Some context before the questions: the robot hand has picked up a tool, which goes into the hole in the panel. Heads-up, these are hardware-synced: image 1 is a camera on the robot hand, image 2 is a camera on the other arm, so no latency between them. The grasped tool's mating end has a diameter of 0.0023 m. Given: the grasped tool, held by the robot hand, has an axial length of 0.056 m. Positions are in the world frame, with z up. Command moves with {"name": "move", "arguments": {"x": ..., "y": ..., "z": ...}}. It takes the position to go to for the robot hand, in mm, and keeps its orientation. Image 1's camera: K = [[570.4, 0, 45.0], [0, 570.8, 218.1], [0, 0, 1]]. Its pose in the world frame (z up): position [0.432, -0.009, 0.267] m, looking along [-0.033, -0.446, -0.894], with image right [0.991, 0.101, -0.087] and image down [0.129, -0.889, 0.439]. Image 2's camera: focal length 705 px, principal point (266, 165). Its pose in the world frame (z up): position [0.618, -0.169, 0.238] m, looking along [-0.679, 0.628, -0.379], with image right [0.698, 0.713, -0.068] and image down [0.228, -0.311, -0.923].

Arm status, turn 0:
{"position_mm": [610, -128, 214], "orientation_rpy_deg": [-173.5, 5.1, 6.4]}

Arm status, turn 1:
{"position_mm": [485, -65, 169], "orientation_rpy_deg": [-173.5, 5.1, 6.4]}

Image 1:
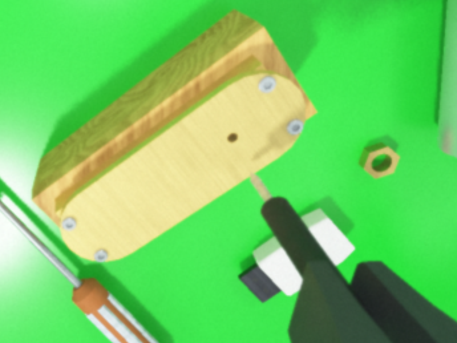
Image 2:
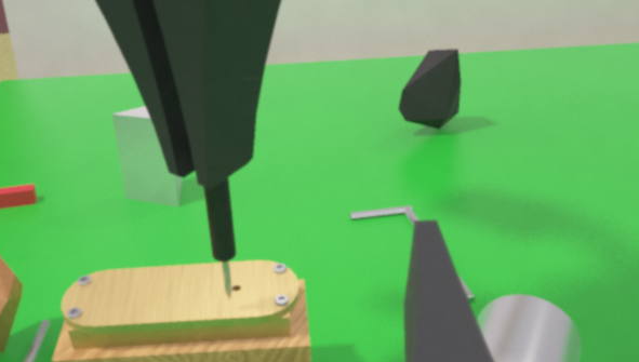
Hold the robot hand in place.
{"name": "move", "arguments": {"x": 485, "y": -65, "z": 169}}
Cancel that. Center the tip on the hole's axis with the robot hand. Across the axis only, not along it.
{"name": "move", "arguments": {"x": 479, "y": -57, "z": 170}}
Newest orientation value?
[-173.5, 5.1, 6.4]
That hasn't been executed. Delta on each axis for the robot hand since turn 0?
[-125, 63, -45]
